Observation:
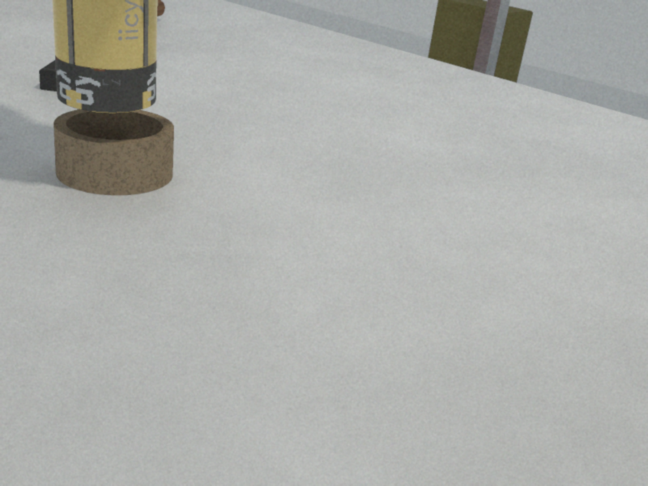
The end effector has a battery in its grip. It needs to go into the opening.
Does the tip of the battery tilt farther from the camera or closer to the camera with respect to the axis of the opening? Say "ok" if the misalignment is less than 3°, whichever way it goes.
ok
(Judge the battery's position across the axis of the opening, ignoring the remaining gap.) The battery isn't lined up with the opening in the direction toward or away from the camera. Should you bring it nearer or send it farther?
Farther
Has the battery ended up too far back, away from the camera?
No
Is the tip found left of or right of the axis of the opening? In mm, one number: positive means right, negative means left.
-3
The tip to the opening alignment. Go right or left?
right
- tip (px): (107, 98)
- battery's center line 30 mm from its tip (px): (105, 9)
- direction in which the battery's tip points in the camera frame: [-0.12, 0.88, 0.45]
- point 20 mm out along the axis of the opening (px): (114, 69)
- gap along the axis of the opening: 11 mm
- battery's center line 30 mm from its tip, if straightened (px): (106, 9)
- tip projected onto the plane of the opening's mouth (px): (107, 130)
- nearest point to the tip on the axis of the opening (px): (115, 93)
